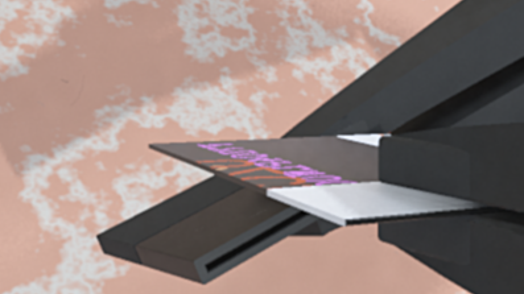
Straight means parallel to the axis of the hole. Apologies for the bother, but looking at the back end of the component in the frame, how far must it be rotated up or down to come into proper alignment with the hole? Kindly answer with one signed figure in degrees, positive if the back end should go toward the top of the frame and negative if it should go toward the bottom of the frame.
+6°
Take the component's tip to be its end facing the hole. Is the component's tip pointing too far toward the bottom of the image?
No
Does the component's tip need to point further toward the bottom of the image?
Yes
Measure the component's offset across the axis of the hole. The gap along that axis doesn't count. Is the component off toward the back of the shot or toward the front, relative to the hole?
Toward the front
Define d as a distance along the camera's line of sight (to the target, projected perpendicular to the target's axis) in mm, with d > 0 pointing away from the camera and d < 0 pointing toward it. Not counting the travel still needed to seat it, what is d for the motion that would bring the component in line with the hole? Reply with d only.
11.7
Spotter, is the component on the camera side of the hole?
Yes
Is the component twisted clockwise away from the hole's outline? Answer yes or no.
Yes
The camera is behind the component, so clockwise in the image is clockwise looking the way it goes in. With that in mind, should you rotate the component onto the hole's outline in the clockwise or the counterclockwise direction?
Rotate it in the counterclockwise direction.
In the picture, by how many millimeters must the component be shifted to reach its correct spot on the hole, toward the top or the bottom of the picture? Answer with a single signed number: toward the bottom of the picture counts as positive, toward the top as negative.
+13.6 mm
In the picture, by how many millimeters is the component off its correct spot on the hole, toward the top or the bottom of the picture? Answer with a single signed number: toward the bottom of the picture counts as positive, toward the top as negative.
-13.6 mm
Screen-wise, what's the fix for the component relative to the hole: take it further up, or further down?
Take it further down on the screen.
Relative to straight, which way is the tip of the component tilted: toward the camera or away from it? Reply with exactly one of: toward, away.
away
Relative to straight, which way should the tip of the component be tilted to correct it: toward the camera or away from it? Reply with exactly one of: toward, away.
toward
